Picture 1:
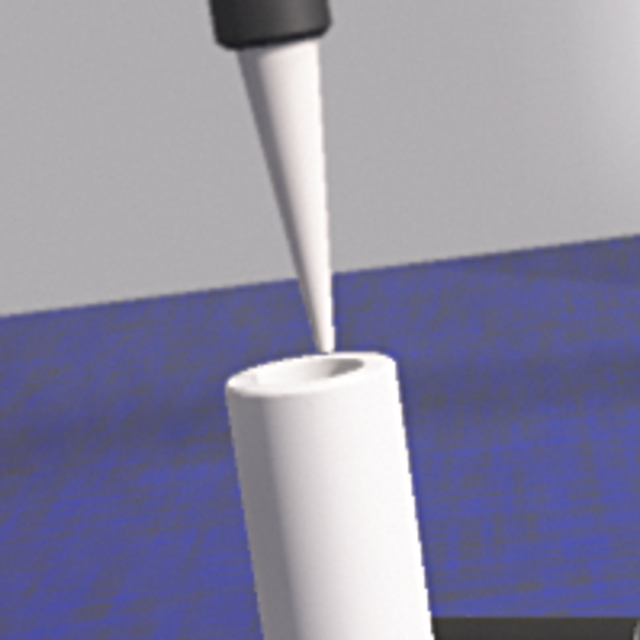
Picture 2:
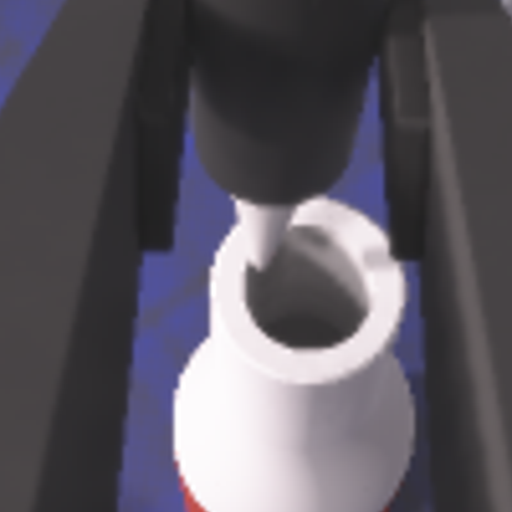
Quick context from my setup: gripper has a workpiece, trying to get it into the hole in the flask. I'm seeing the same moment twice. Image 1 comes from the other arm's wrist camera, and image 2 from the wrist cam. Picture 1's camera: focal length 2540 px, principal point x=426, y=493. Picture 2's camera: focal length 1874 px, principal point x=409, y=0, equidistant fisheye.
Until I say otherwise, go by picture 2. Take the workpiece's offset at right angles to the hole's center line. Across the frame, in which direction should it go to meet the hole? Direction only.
right

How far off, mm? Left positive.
4.2 mm

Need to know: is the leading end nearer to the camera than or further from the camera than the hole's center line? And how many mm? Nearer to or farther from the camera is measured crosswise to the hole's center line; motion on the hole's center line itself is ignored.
Further, 1.4 mm

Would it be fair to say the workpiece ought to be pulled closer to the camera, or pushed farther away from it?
pulled
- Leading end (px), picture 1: x=325, y=350
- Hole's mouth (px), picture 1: x=308, y=371
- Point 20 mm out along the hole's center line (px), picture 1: x=279, y=169
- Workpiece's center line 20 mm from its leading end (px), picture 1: x=291, y=145
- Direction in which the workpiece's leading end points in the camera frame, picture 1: [0.15, 0.96, 0.22]
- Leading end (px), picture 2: x=260, y=259
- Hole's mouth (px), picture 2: x=308, y=287
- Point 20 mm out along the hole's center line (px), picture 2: x=317, y=213
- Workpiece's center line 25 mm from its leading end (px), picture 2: x=271, y=158
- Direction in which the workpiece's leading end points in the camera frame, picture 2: [-0.10, 0.42, 0.90]
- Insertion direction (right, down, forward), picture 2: [-0.08, 0.42, 0.90]
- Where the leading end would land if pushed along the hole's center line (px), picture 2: x=260, y=268
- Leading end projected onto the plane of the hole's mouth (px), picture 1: x=329, y=375

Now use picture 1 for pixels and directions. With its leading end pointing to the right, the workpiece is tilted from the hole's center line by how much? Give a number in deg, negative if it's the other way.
+1
